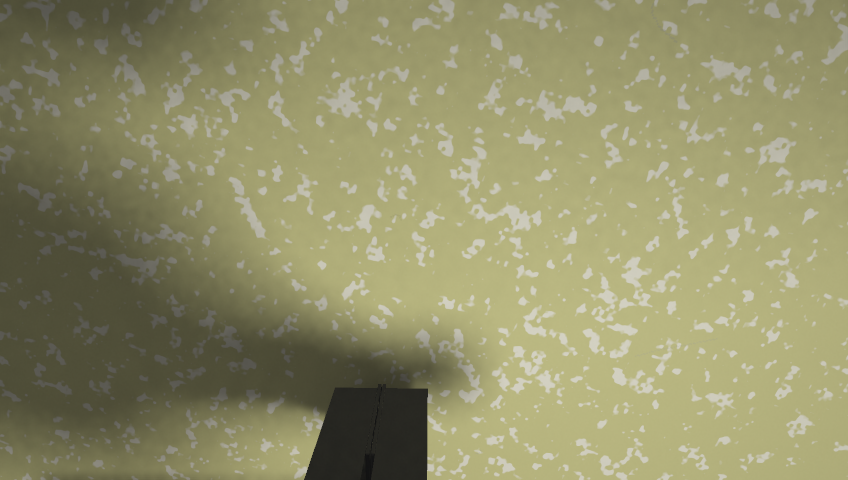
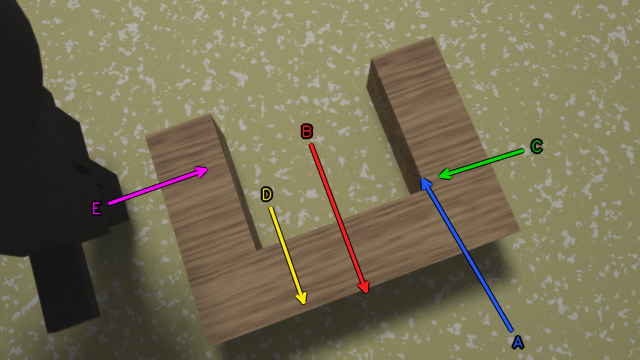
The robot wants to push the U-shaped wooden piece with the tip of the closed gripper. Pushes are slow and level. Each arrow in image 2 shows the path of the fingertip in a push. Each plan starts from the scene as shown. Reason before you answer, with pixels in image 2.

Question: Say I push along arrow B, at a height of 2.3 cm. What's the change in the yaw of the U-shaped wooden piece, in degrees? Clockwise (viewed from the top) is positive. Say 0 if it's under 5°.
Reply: Center of mass: [335, 208]
Path: [311, 144] to [366, 291]
Looking along the push, its line passes 0.1 cm right of the center of mass.
That leaves almost no lever to turn it.
Answer: 0

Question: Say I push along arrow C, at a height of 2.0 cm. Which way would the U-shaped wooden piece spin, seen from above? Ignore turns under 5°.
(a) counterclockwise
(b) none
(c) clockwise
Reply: Center of mass: [335, 208]
Path: [522, 150] to [440, 176]
Looking along the push, its line passes 0.1 cm left of the center of mass.
That leaves almost no lever to turn it.
Answer: b
